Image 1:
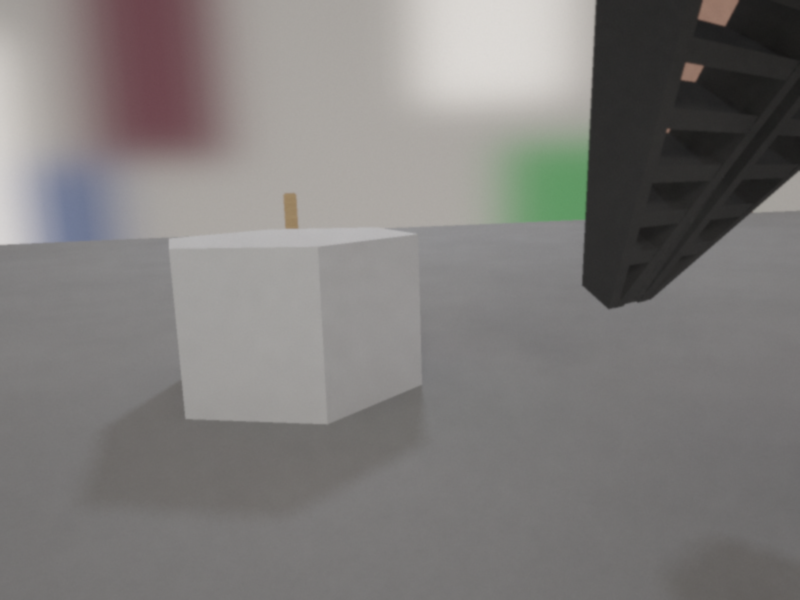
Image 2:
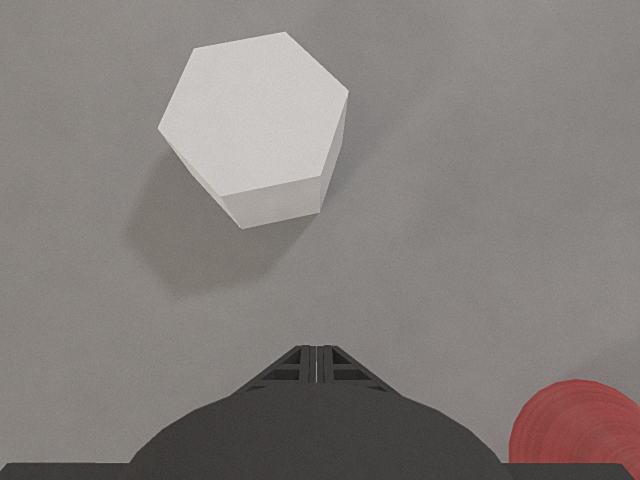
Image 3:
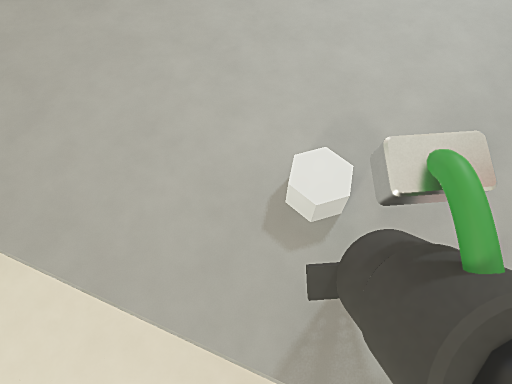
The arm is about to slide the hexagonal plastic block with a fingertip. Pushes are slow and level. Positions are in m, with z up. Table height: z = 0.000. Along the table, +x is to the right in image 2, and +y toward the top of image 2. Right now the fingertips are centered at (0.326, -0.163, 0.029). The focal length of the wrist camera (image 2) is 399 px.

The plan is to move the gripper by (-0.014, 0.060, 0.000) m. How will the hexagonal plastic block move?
It slides along with almost no turn.

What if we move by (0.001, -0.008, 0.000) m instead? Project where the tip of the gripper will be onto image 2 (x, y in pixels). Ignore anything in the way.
(319, 382)

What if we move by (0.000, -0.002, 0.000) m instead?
(316, 360)
